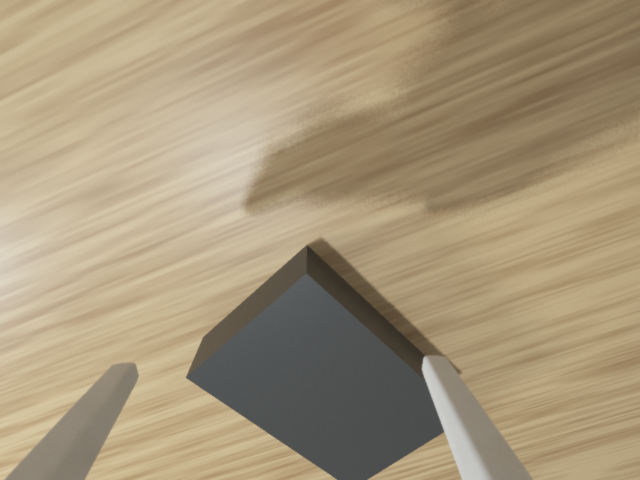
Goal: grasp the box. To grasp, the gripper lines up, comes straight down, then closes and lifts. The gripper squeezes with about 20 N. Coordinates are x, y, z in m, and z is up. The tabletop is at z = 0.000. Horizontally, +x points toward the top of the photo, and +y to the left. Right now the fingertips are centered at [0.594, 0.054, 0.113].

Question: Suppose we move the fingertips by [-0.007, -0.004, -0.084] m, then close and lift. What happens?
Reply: A finger catches its edge, and pushes it aside.

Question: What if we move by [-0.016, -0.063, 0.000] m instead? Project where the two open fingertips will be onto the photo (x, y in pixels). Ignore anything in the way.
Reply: [330, 401] and [593, 394]

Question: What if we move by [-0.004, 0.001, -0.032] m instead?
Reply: [172, 320] and [397, 316]

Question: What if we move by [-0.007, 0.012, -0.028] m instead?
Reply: [141, 332] and [370, 327]

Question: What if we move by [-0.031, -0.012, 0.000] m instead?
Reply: [187, 436] and [444, 428]

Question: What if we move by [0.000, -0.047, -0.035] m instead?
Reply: [288, 305] and [506, 301]

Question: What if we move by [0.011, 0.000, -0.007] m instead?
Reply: [139, 328] and [420, 322]

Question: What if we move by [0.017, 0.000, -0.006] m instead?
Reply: [134, 314] and [423, 308]
